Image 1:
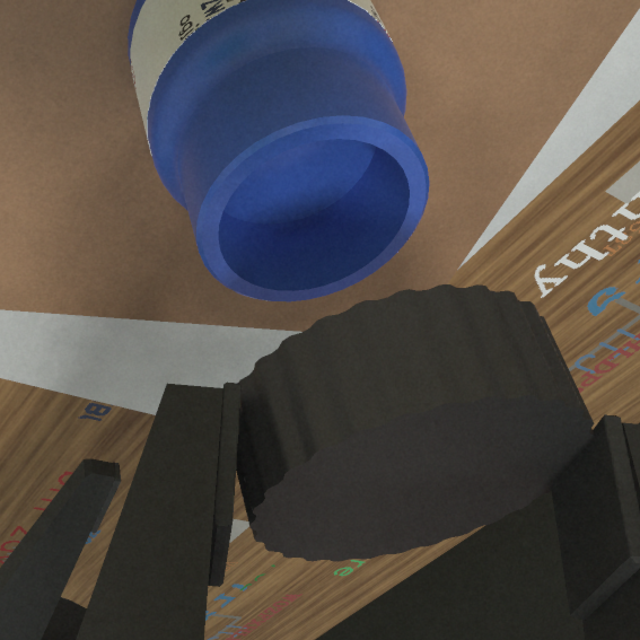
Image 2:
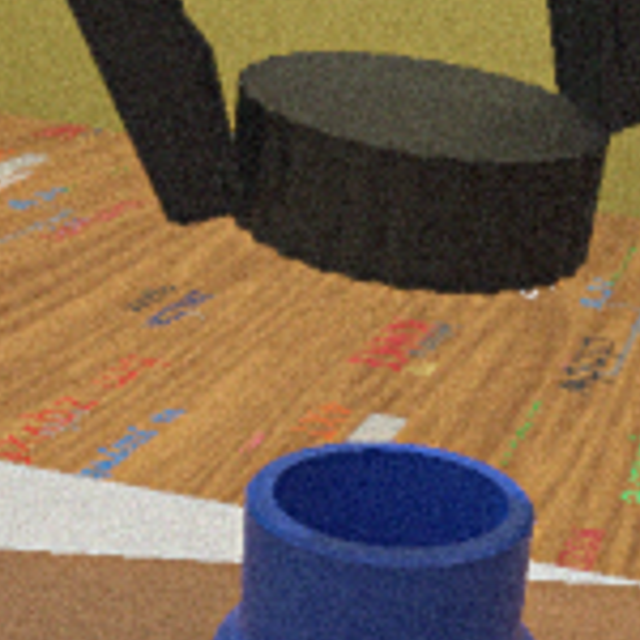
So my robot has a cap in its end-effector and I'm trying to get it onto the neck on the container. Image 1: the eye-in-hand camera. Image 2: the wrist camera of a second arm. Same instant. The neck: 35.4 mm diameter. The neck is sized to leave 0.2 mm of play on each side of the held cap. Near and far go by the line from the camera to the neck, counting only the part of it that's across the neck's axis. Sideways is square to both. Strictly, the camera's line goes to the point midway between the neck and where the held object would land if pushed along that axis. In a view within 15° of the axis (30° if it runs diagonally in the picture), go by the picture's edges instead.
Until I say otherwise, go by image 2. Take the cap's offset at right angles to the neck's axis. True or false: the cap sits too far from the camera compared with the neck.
True
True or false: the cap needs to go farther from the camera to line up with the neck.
False
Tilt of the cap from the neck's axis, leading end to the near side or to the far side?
far side
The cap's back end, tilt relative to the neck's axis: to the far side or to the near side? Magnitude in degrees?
5° to the near side
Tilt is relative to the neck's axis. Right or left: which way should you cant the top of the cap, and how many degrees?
Left, 2 degrees
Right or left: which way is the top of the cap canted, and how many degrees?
Right, 2 degrees
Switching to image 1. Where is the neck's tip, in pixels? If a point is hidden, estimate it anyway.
(314, 221)
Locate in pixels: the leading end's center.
(384, 389)
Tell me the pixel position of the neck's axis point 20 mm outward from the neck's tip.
(351, 320)
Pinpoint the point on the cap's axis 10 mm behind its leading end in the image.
(408, 458)
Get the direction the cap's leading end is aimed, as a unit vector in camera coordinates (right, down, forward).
[-0.19, -0.86, 0.48]
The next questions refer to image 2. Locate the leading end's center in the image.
(412, 225)
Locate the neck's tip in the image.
(392, 495)
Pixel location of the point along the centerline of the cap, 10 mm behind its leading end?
(423, 140)
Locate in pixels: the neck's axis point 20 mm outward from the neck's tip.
(405, 340)
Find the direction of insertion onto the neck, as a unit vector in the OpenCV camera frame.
[-0.13, 0.91, 0.38]
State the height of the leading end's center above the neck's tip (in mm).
33.4
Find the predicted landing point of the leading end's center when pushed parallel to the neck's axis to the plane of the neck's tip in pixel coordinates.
(390, 489)
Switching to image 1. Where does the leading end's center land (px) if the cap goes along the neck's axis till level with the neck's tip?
(316, 212)
